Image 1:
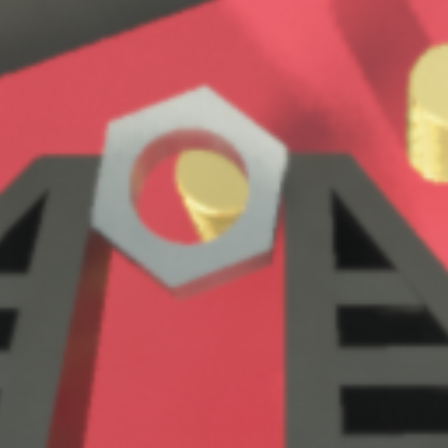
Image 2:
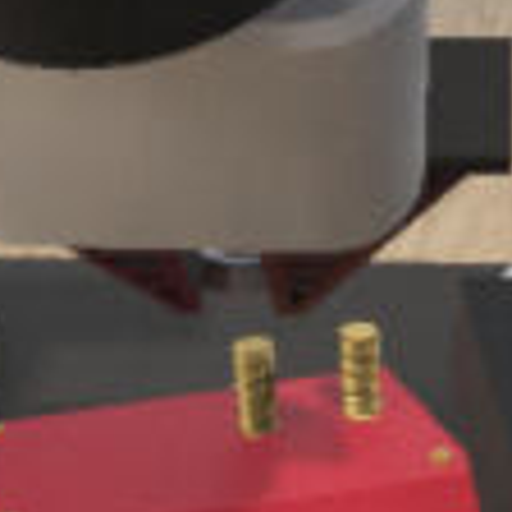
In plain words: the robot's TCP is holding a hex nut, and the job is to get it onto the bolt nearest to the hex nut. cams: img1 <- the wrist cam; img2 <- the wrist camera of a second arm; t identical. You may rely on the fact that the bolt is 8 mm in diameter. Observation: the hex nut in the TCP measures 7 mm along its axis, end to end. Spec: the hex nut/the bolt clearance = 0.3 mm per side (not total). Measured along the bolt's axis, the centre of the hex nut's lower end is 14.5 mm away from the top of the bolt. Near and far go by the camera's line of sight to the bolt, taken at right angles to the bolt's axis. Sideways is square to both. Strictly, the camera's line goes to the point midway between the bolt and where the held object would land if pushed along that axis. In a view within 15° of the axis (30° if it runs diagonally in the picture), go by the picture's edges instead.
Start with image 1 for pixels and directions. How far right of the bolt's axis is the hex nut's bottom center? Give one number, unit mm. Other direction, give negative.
-2.9
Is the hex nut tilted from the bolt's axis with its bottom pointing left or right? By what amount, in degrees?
2° left
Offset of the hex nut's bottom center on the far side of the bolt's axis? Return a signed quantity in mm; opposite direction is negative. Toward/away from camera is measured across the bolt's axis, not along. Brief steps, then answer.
Image 1: bottom at [195, 205], bolt at [221, 170]
Image 2: bottom at [241, 284], bolt at [253, 344]
Let g be the gap along the axis, d the offset away from image 1's camera, and s the offset to the right in image 1
s ≈ -2.9 mm
In image 1 it looks -1.9 mm out along the axis: 0.3 g + 0.95 d + 0.04 s = -1.9
In image 2 it looks 11.2 mm out along the axis: 0.94 g + 0.33 d + 0.08 s = 11.2
Solving: g = 14.4 mm, d = -6.4 mm
Answer: -6.4
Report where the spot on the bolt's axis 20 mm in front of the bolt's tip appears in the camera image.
[194, 93]
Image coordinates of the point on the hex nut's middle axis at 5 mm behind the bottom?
[190, 190]
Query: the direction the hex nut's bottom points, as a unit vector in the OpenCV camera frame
[-0.01, 0.27, 0.96]
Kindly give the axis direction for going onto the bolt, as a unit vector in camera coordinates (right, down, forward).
[0.04, 0.31, 0.95]
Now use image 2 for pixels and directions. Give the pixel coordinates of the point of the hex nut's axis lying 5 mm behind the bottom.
[241, 259]
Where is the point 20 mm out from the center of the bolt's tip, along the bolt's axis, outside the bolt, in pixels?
[247, 246]
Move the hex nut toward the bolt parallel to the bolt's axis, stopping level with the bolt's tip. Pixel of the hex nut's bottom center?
[246, 356]
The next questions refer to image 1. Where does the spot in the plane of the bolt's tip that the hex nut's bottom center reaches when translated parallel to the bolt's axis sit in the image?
[214, 249]
